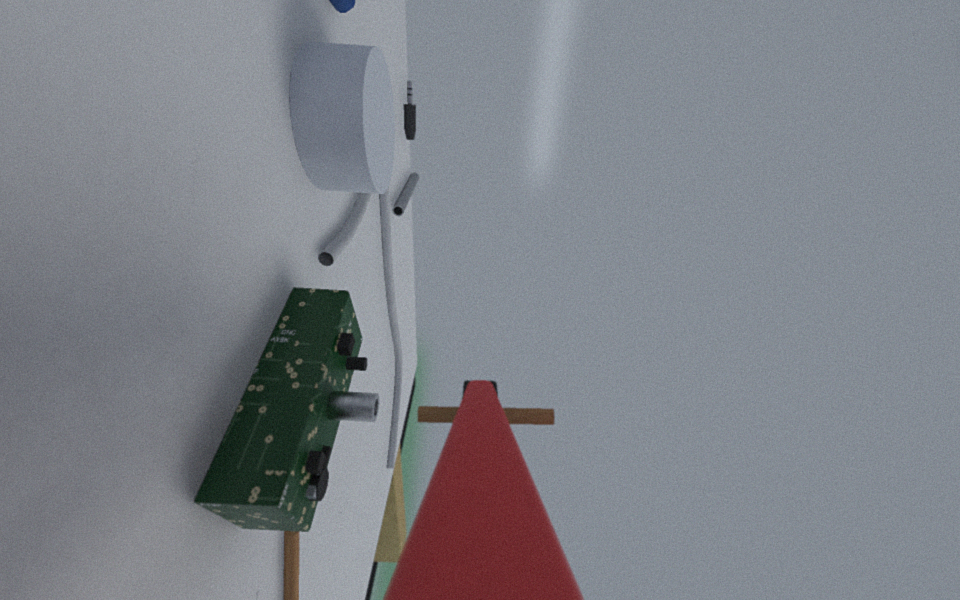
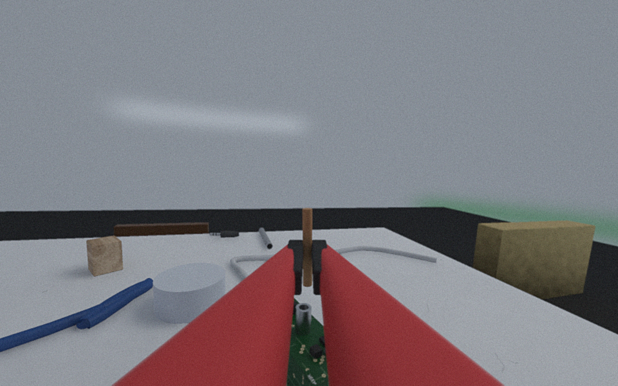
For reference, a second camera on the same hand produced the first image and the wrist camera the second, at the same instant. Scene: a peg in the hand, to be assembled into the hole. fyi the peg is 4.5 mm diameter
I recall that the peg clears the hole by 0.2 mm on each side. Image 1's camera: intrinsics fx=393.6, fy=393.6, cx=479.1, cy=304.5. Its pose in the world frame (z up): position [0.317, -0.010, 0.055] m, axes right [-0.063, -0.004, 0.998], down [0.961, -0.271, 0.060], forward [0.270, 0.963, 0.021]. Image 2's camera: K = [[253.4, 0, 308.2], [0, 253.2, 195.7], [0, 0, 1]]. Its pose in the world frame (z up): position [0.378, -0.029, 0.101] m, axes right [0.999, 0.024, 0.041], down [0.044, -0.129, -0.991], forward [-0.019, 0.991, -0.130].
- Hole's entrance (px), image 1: (376, 407)
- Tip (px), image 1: (418, 414)
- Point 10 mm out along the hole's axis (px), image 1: (411, 409)
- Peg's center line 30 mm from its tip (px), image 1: (525, 416)
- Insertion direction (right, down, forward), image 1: [-1.00, -0.06, -0.02]
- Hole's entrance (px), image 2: (303, 307)
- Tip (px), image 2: (307, 284)
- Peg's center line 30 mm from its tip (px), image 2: (307, 225)
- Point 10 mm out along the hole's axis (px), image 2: (304, 288)
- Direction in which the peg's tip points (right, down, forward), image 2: [0.00, 0.99, 0.13]
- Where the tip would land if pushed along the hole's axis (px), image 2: (306, 307)
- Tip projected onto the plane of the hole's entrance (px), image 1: (376, 411)
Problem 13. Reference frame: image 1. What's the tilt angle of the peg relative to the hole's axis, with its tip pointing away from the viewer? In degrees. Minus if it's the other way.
+1
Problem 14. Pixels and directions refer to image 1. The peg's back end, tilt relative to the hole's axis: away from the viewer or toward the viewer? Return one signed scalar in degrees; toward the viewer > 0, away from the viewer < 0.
+1
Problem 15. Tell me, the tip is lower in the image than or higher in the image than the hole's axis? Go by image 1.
Lower
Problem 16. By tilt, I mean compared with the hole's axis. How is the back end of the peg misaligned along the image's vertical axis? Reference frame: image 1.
Tilted up
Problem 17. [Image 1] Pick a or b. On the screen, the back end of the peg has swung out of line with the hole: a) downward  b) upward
b
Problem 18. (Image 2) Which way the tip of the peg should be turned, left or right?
It should be turned to the left.
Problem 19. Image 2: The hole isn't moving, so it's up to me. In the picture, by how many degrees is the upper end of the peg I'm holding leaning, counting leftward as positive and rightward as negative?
2°
